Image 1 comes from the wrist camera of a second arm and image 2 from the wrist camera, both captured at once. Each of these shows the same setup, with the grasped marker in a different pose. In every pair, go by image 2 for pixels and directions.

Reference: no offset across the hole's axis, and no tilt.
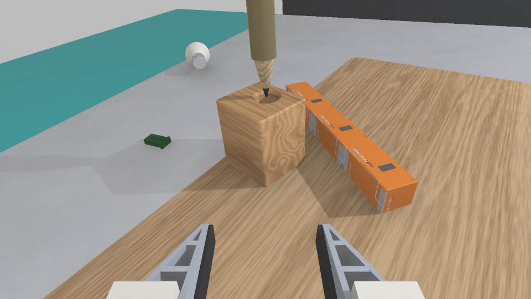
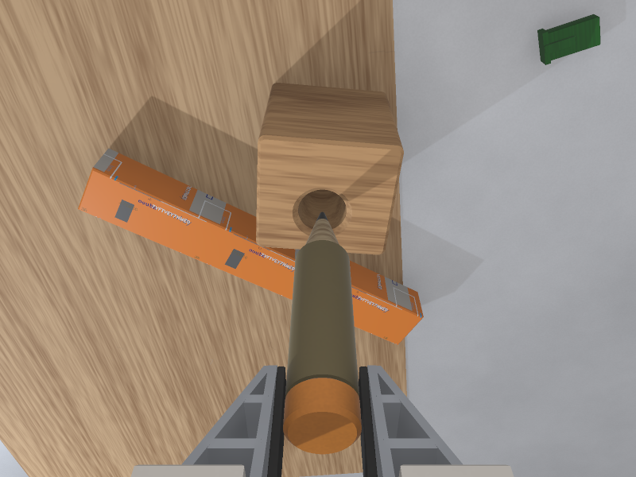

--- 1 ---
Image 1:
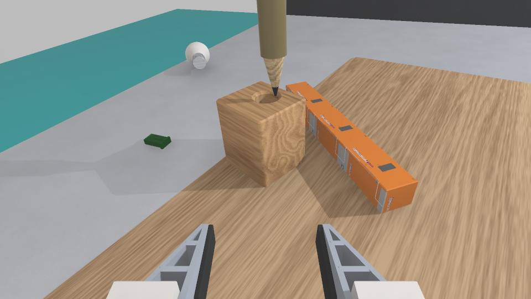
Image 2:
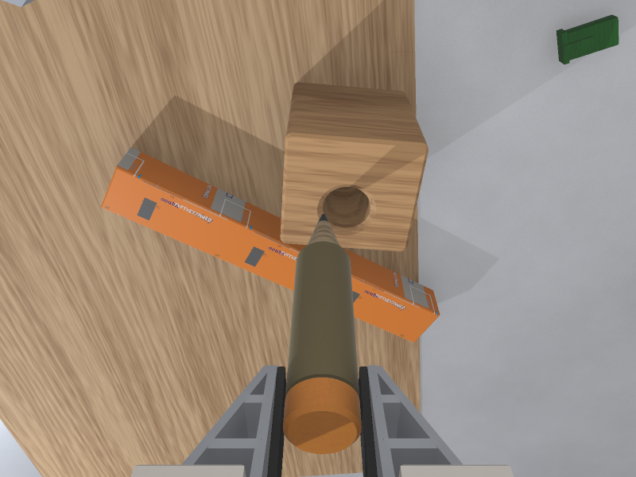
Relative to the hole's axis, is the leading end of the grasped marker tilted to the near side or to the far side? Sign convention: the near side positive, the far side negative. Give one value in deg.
0

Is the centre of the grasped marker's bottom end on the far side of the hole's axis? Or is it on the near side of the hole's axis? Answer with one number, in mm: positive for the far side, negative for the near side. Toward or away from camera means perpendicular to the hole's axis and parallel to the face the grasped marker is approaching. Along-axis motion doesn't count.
0.0
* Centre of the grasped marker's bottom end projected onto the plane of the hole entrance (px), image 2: (323,211)

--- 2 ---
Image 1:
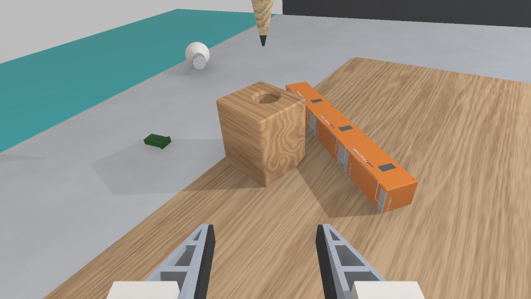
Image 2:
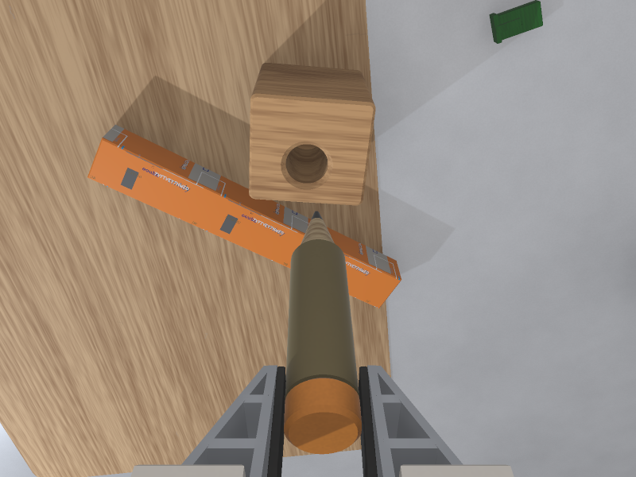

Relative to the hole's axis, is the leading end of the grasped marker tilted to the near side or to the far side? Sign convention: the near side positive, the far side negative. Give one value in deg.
4

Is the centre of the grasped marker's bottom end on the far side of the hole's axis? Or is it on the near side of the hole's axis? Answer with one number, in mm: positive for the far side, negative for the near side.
3.5
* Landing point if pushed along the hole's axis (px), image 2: (315,174)
